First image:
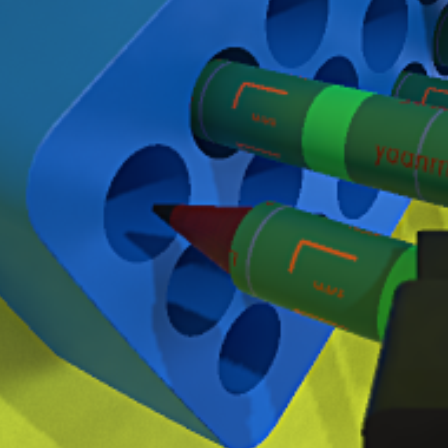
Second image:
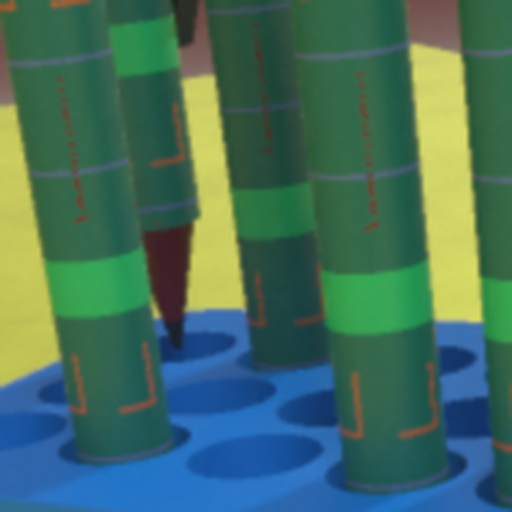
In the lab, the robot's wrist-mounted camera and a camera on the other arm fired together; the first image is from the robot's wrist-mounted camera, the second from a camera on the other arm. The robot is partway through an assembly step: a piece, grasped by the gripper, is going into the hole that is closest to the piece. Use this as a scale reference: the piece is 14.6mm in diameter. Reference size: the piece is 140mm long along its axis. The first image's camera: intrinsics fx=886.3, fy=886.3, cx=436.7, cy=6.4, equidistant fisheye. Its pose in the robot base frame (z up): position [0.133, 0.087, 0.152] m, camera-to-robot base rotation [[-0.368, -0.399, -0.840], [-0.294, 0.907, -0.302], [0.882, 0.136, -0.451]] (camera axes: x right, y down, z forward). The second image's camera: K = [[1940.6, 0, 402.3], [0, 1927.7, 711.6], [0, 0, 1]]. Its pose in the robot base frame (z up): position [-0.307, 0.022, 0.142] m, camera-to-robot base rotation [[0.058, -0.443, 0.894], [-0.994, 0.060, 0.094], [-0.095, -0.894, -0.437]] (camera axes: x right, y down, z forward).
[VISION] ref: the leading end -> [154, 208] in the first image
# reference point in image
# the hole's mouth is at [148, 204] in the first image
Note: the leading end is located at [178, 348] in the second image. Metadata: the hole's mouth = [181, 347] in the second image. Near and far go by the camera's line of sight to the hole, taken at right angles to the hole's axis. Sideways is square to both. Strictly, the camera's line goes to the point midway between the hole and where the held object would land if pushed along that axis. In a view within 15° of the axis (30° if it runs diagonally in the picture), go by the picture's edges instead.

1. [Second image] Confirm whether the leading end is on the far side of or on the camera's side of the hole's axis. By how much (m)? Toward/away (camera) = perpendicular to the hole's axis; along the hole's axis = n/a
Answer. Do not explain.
0.0014 m to the camera's side
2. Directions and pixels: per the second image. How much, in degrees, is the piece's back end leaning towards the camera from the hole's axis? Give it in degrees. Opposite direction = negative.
0
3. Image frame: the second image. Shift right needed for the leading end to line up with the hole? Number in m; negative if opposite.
0.0006
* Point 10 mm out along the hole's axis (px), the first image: [193, 221]
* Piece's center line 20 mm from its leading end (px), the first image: [248, 243]
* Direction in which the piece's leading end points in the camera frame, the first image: [-0.88, -0.14, 0.45]
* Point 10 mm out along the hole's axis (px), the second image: [172, 291]
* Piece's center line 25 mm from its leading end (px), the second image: [156, 205]
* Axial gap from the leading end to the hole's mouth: 0.0002 m
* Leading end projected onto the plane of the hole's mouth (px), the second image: [178, 349]
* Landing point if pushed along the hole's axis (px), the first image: [154, 207]
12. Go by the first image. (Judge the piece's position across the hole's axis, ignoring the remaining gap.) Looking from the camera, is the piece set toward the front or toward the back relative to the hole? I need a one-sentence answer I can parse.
It is set toward the back.
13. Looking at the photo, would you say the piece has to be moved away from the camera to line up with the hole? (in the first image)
No
